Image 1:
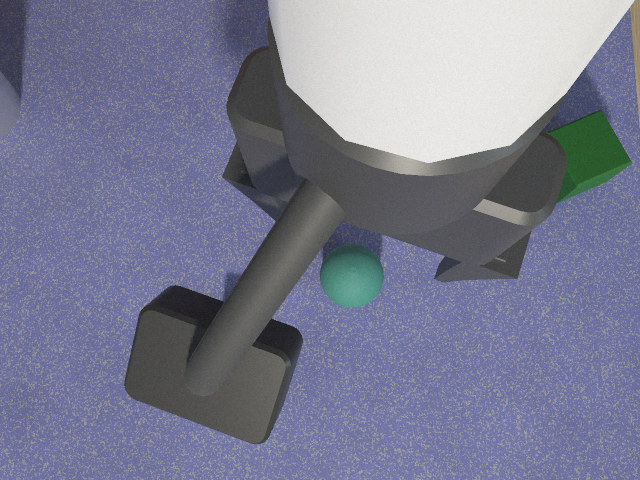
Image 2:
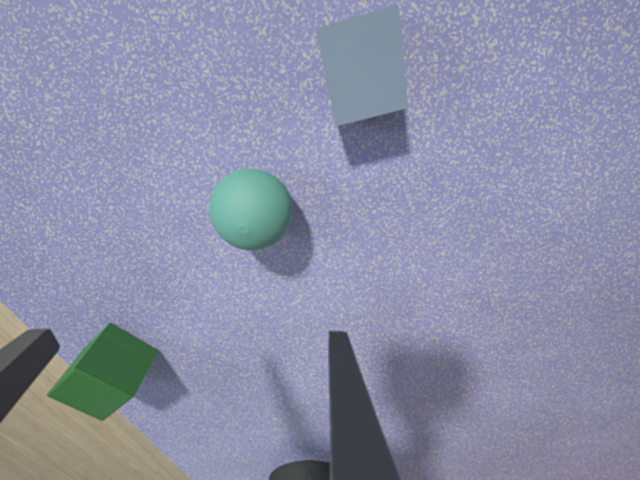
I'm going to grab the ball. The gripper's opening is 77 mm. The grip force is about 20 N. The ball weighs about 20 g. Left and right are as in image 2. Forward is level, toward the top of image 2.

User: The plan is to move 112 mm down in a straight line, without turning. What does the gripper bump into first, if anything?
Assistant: The table
